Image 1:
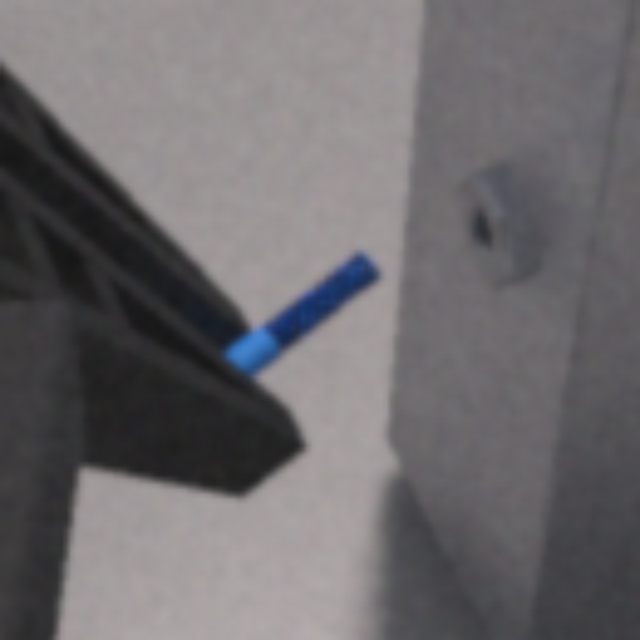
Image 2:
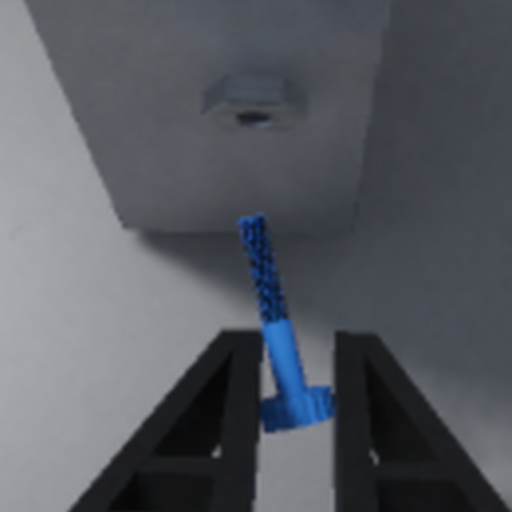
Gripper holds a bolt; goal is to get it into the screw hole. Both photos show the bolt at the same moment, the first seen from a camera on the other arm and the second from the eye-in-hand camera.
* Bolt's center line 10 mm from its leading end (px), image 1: (271,340)
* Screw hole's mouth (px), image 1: (482,232)
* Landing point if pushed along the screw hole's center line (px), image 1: (482,232)
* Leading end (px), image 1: (370,264)
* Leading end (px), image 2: (251,217)
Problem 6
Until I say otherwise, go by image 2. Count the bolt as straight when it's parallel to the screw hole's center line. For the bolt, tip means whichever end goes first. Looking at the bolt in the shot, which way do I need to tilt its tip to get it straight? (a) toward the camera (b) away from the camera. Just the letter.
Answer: b
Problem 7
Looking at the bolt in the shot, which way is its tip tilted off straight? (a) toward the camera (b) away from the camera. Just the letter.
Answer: a
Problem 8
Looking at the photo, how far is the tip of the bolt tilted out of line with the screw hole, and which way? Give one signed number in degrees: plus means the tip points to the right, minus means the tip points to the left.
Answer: -15.3°
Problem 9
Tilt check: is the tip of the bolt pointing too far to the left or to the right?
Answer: left
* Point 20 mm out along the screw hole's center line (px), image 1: (248,299)
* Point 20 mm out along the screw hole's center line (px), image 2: (247,324)
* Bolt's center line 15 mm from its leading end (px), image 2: (287,372)
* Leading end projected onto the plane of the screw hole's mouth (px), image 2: (255,120)
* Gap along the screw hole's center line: 9.7 mm
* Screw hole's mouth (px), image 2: (255,120)
